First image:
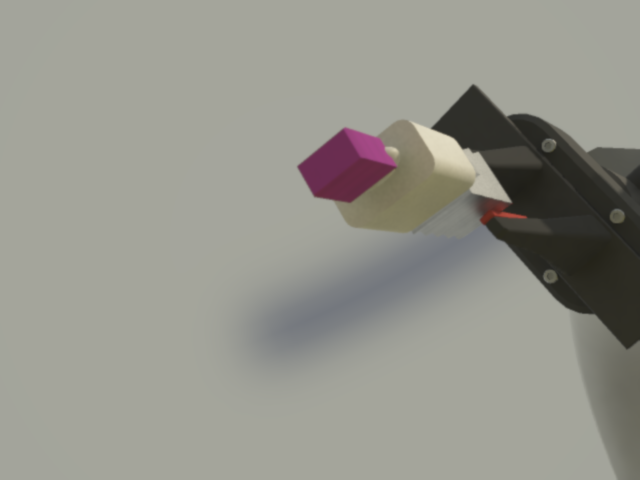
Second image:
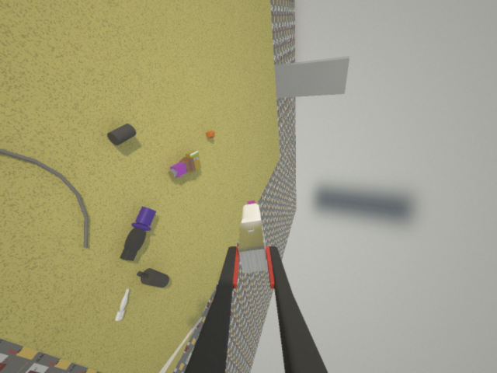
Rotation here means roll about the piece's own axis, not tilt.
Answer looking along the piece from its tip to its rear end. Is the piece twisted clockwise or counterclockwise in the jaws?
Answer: Clockwise

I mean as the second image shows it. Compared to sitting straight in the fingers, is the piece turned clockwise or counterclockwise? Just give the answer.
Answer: Counterclockwise

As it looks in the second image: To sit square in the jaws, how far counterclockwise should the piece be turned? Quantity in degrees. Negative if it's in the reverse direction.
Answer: -9

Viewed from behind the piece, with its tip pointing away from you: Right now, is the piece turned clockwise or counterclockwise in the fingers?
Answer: Counterclockwise

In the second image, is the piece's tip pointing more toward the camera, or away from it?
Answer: Away
